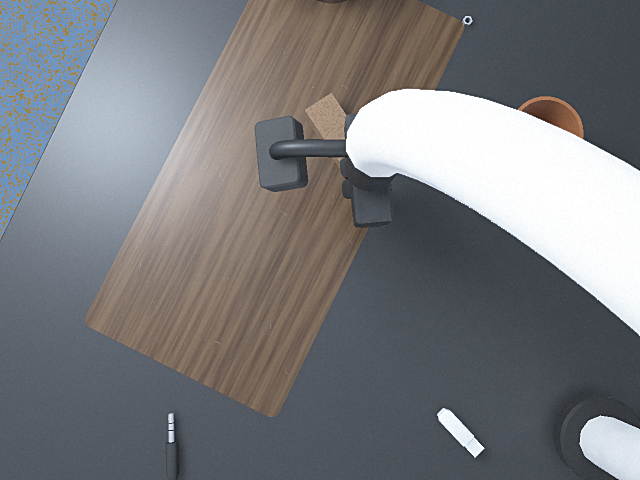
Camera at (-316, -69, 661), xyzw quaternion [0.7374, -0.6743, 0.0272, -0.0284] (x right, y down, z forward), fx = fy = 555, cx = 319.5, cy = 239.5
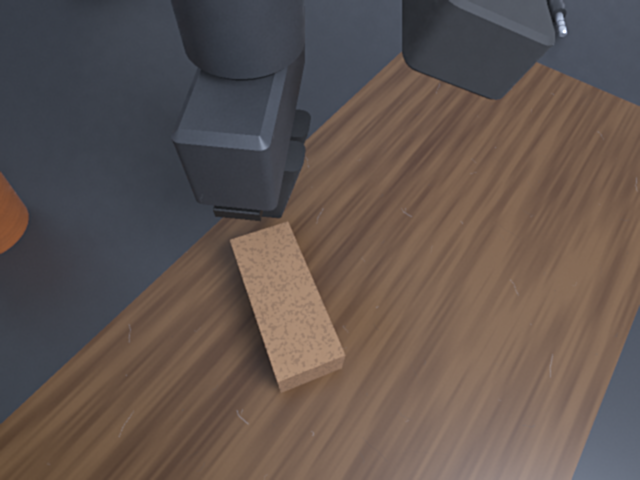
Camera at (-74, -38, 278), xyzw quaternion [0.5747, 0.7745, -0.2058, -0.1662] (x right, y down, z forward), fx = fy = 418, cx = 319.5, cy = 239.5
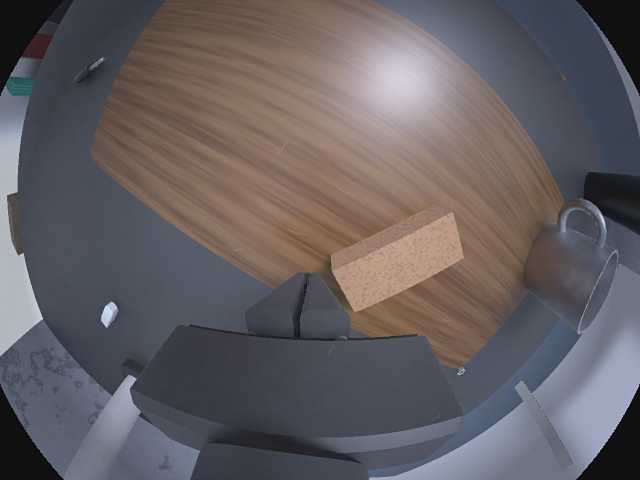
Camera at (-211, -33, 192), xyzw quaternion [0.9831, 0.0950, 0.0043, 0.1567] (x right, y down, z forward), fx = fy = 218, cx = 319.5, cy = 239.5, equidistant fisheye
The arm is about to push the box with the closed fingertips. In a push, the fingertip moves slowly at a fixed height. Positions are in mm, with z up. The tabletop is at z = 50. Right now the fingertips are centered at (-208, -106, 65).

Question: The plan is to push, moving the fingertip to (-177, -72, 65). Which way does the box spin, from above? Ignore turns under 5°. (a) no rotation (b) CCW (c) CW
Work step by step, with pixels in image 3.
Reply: The push goes from (308, 283) to (366, 245).
In image 3, it goes mostly right.
The center of mass is at (398, 257).
The push's line passes above the center of mass.
Pushing right, above the center of mass, turns it clockwise.
Answer: c

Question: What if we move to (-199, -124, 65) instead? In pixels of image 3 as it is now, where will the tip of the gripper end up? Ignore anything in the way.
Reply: (316, 307)
